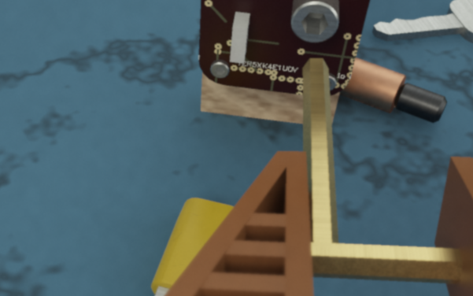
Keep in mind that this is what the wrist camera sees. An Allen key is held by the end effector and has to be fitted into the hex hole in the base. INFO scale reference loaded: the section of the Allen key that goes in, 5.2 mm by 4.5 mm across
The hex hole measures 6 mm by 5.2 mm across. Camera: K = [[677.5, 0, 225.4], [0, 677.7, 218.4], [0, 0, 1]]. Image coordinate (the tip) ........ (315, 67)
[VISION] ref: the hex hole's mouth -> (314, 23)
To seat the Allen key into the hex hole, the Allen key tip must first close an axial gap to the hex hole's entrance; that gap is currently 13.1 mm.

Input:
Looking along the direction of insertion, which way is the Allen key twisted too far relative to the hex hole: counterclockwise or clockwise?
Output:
counterclockwise

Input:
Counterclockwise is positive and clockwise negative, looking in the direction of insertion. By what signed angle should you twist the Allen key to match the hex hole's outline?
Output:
-5°

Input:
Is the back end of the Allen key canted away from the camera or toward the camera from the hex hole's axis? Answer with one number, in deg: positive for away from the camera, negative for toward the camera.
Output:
-7

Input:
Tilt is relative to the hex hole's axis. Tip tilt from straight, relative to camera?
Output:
7° away from the camera.

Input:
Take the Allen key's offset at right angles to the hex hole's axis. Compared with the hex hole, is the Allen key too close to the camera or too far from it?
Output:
Too far

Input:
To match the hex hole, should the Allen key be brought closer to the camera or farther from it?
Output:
Closer

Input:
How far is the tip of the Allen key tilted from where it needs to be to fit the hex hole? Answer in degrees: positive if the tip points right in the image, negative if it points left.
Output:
-2°

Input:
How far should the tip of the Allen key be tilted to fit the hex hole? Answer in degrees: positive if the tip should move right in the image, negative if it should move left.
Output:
+2°

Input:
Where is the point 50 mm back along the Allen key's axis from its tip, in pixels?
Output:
(320, 235)

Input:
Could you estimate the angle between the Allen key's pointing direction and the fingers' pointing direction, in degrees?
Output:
11 deg

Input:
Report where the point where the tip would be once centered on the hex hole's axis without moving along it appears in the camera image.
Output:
(312, 60)

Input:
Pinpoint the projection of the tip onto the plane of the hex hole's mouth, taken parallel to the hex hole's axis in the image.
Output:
(317, 30)
